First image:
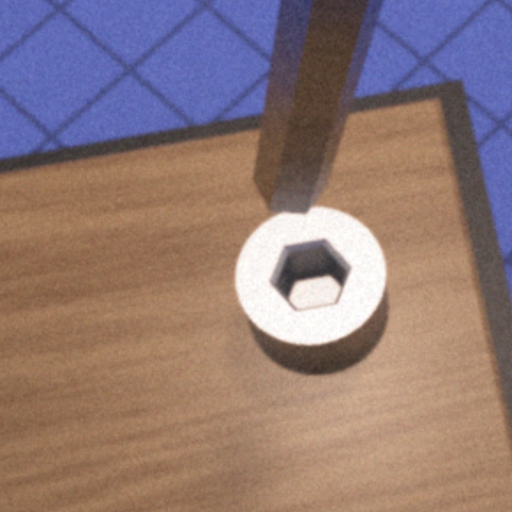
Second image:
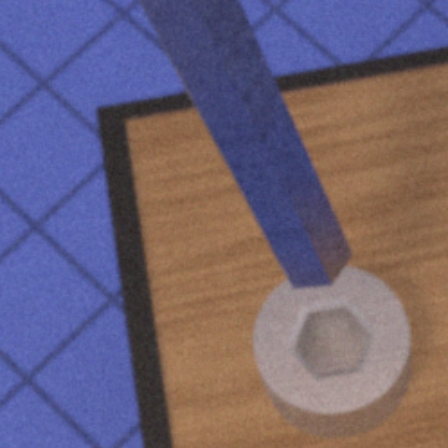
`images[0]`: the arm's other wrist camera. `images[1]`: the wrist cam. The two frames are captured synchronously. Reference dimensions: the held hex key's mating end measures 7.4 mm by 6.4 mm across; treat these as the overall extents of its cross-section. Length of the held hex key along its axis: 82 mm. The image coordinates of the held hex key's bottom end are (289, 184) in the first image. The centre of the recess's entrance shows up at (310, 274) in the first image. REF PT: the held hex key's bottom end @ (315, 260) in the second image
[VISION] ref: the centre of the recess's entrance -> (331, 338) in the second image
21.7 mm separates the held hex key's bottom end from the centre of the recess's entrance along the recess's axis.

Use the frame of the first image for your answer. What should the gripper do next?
Tilt the held hex key's upper end 8° left and 12° to the far side, pivoting on its lower end. Twist it 11° counterclockwise, as seen from its upper end. Then guide it straight in.
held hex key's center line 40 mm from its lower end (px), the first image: (328, 14)
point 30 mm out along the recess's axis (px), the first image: (279, 139)
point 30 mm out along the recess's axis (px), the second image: (309, 227)
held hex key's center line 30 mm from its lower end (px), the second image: (216, 57)
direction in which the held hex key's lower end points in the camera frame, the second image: [0.19, 0.47, 0.86]
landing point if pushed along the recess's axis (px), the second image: (331, 335)
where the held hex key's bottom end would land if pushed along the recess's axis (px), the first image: (310, 276)
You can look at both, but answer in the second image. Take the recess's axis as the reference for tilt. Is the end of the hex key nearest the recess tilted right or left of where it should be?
right
